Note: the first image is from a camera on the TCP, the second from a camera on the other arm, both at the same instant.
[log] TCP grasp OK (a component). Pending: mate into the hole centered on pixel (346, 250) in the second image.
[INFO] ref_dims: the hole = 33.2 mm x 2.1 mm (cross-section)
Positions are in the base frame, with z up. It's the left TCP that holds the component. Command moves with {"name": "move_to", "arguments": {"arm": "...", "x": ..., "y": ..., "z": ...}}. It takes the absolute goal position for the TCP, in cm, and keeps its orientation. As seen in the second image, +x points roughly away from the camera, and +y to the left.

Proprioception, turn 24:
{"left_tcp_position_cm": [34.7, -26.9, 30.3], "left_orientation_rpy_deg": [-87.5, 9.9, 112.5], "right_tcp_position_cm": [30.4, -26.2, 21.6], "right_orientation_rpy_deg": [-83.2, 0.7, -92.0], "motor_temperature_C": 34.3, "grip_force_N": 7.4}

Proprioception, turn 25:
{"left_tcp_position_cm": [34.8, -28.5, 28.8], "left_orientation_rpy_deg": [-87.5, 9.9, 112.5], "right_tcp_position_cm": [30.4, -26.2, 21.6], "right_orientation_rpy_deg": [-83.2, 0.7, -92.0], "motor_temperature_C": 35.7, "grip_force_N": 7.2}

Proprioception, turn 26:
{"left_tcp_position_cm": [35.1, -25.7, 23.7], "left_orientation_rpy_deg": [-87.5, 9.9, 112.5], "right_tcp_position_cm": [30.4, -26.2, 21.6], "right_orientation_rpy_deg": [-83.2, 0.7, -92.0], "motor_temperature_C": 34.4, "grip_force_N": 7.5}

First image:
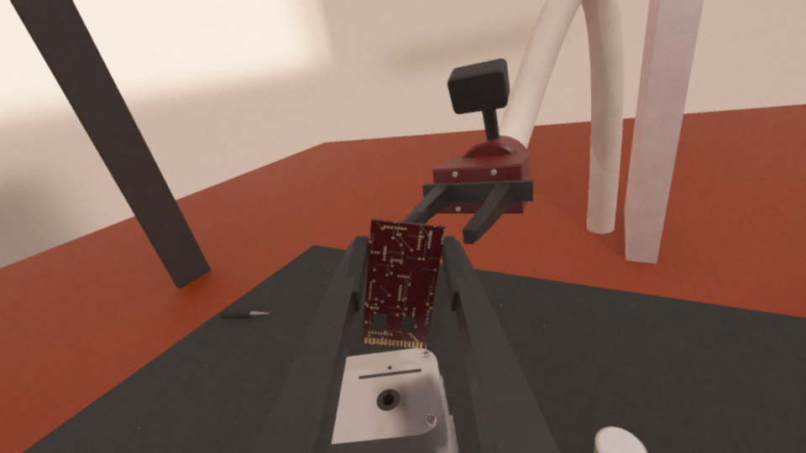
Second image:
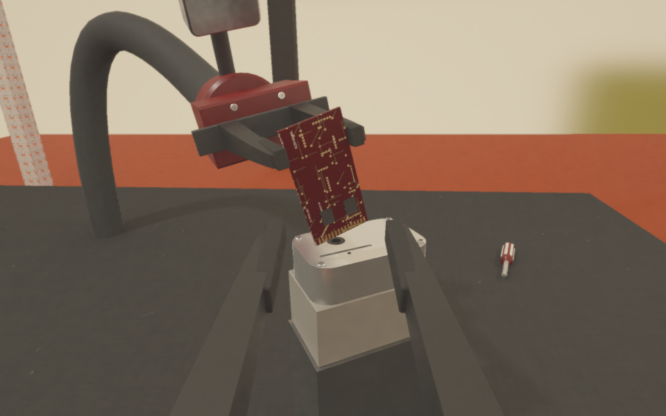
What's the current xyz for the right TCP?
[30.4, -26.2, 21.6]
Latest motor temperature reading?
34.4 C
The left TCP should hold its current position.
{"name": "move_to", "arguments": {"arm": "left", "x": 35.1, "y": -25.7, "z": 23.7}}
